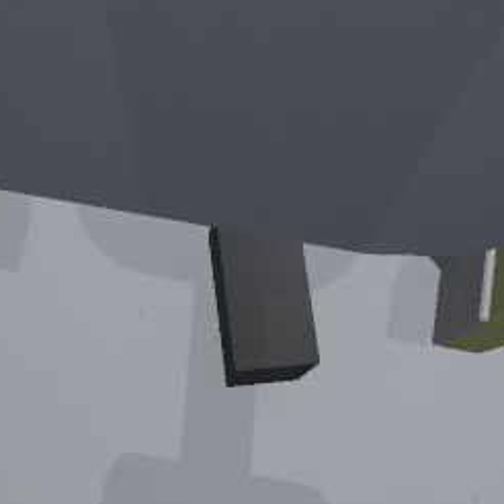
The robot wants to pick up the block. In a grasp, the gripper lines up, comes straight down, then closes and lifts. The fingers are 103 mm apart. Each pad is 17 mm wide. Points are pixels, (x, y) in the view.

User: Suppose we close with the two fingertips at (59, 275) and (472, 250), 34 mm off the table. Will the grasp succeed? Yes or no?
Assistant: No
